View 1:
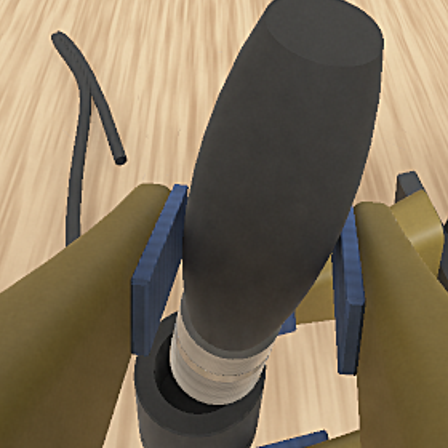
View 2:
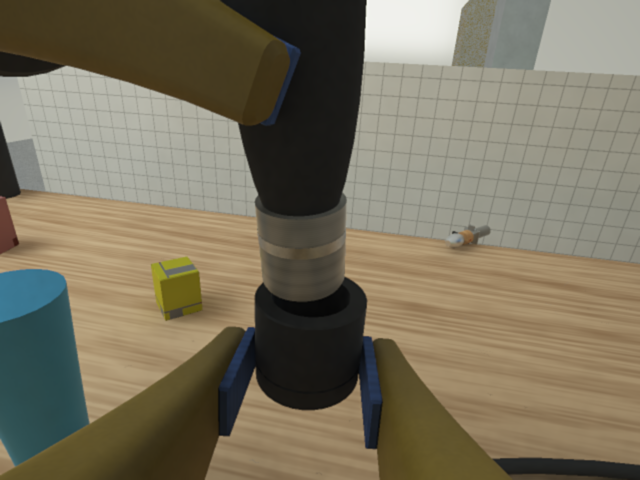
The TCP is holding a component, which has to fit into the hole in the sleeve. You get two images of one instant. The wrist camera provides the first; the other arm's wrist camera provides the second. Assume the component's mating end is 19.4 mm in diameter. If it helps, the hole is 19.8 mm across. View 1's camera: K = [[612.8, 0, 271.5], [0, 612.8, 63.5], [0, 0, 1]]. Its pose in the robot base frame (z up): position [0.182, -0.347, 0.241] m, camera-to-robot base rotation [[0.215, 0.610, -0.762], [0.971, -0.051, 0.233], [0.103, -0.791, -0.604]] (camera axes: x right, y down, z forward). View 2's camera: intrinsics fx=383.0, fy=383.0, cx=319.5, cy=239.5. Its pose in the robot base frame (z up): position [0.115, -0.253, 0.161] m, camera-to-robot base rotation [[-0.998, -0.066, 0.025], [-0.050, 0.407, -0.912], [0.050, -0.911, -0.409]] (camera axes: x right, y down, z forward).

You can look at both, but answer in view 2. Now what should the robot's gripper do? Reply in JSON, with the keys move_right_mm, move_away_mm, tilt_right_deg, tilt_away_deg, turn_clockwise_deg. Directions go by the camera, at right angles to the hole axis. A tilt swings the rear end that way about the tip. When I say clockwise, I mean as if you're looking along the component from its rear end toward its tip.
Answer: {"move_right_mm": 2.1, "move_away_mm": 2.7, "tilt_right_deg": 4, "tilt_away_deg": 6, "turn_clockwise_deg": 0}
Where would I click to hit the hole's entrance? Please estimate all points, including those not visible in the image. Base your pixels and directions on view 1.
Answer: x=200, y=365
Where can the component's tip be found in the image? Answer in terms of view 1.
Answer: x=216, y=356
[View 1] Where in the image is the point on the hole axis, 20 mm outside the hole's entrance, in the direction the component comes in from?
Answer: x=202, y=314
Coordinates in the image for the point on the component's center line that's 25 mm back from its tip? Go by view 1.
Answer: x=237, y=292
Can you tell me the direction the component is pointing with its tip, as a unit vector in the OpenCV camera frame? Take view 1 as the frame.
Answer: [-0.21, 0.76, 0.62]
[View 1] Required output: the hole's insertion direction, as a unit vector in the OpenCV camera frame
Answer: [-0.09, 0.79, 0.60]
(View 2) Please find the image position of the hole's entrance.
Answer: x=311, y=294
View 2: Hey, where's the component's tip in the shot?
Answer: x=303, y=276
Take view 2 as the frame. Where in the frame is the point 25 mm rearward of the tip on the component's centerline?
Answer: x=300, y=176
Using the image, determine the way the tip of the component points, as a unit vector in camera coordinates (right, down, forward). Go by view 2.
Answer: [0.01, 0.87, 0.49]
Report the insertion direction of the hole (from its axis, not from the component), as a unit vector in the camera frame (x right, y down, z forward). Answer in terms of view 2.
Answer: [-0.05, 0.92, 0.40]
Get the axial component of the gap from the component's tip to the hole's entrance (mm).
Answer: 6.4 mm
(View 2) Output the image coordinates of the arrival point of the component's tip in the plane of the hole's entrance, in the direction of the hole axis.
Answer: x=302, y=300
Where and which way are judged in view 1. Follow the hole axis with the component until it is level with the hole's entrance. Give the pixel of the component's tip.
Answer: x=215, y=371
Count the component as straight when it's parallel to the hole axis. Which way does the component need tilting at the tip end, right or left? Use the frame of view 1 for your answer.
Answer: Right
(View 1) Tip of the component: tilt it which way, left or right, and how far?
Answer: 7° to the right
